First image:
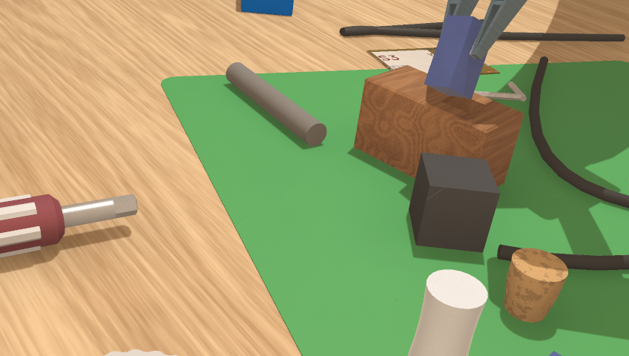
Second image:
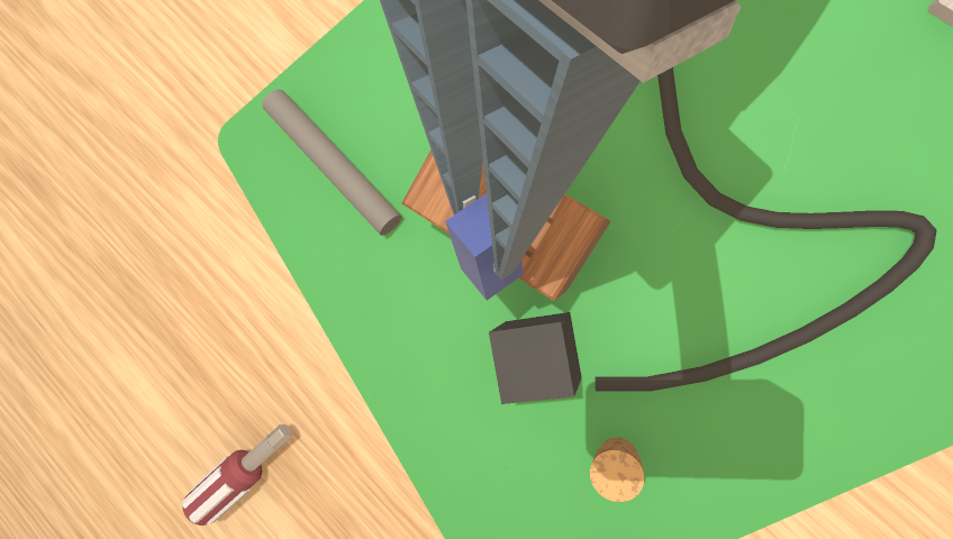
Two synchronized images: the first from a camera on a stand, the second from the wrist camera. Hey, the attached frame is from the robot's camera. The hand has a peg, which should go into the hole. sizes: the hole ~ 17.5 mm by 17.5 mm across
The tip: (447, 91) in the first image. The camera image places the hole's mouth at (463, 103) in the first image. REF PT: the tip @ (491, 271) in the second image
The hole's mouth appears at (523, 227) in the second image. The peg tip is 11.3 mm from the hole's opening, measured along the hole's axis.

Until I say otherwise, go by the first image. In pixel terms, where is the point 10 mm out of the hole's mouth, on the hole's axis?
(467, 85)
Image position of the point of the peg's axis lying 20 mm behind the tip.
(460, 52)
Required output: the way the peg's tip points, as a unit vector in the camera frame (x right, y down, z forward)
[-0.32, 0.95, 0.02]
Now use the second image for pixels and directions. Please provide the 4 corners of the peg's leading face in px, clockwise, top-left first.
(460, 268), (496, 244), (523, 274), (486, 300)
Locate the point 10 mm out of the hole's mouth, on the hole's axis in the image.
(518, 227)
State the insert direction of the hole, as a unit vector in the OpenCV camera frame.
[0.28, -0.05, 0.96]
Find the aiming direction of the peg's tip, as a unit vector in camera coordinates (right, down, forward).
[0.12, 0.44, 0.89]
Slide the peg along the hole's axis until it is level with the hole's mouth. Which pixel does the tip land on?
(498, 270)
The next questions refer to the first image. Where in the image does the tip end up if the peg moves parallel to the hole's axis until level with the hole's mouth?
(442, 112)
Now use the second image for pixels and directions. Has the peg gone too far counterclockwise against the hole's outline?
No
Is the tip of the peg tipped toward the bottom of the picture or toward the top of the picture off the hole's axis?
down
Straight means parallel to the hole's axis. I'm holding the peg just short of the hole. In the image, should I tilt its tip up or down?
Up
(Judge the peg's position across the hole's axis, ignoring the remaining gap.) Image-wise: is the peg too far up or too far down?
Too far down
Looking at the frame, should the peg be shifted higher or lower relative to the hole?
Higher
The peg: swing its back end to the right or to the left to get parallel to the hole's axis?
left
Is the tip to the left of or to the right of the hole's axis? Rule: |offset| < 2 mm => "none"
left
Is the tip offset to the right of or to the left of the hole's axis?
left
